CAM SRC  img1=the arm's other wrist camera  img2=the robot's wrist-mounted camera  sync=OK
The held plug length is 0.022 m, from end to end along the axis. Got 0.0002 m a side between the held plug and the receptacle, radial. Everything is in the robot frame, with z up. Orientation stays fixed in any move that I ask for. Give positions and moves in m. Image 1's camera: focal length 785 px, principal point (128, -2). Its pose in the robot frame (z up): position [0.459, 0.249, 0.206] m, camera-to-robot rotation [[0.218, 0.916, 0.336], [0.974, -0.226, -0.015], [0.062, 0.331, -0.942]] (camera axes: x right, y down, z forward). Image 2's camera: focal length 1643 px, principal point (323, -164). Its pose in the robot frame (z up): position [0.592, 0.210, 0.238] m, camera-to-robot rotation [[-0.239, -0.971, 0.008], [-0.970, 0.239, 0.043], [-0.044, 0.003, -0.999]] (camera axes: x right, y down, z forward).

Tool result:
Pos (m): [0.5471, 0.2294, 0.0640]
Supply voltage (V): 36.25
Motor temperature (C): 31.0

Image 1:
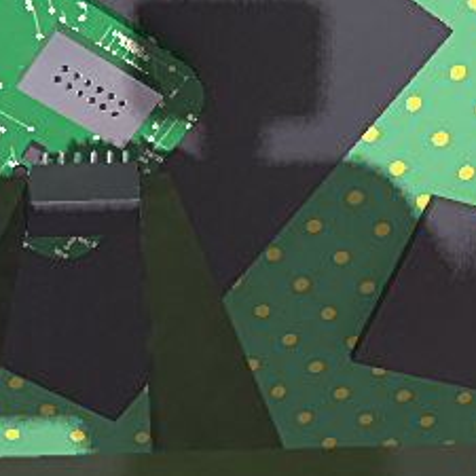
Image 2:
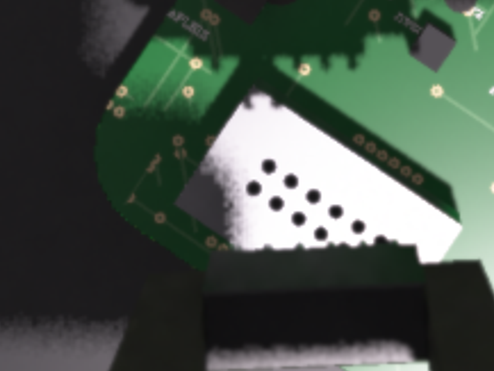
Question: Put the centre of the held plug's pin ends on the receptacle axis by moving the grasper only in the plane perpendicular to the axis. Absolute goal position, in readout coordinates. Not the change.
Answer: [0.5456, 0.2311, 0.0640]
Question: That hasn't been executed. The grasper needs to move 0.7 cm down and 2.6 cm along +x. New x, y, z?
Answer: [0.5731, 0.2294, 0.0570]
